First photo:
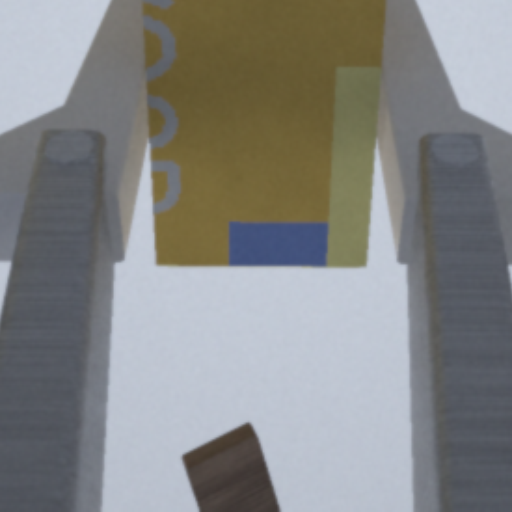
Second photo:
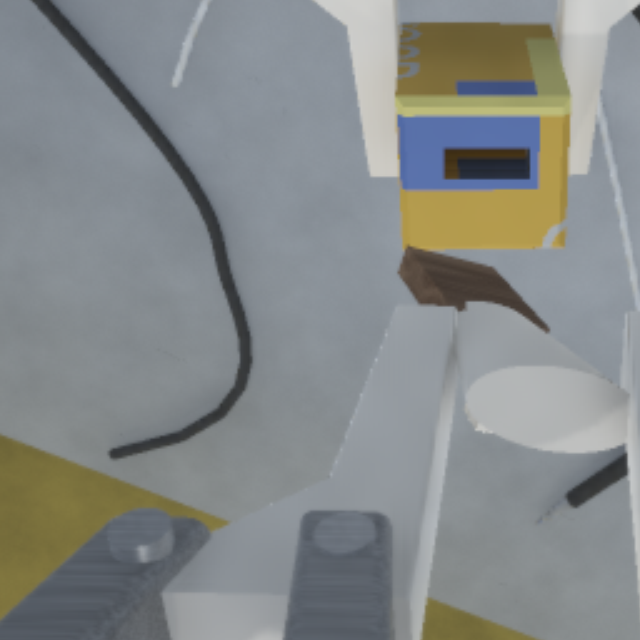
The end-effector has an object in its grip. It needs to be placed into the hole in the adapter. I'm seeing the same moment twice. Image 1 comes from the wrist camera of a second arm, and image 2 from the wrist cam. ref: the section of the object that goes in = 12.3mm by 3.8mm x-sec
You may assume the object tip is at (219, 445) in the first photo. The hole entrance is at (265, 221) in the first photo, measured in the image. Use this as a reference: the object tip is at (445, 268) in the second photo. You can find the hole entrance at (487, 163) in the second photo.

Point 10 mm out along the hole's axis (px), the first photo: (264, 275)
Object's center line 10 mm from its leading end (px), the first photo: (234, 494)
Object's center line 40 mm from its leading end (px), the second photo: (550, 399)
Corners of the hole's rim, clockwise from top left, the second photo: (443, 148), (530, 147), (529, 178), (444, 179)
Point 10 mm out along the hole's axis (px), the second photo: (489, 189)
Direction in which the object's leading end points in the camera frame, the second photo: [-0.34, -0.38, 0.86]
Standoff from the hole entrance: 42 mm
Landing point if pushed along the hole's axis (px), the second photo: (443, 144)
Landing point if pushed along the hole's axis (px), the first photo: (215, 236)
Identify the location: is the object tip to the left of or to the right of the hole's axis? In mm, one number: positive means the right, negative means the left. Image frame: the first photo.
-7
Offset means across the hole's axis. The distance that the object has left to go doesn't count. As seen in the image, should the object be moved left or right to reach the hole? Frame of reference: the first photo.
Right
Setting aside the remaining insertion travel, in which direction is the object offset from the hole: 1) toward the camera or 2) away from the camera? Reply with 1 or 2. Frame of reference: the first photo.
1
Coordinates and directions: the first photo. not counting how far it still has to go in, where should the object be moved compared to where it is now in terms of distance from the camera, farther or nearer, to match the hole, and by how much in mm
farther, 3 mm
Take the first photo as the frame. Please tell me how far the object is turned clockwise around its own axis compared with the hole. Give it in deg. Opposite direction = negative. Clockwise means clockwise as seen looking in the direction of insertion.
21.3
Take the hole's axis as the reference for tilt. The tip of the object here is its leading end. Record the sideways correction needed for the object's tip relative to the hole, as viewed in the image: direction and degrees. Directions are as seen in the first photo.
Right, 14.5°
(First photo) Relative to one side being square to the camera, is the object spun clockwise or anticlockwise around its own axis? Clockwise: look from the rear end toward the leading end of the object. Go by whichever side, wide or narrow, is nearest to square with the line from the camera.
Clockwise
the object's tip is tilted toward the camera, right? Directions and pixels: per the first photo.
no
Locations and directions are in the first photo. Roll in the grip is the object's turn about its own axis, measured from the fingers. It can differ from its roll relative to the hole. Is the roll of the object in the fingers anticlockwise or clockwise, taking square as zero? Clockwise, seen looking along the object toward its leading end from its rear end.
Clockwise
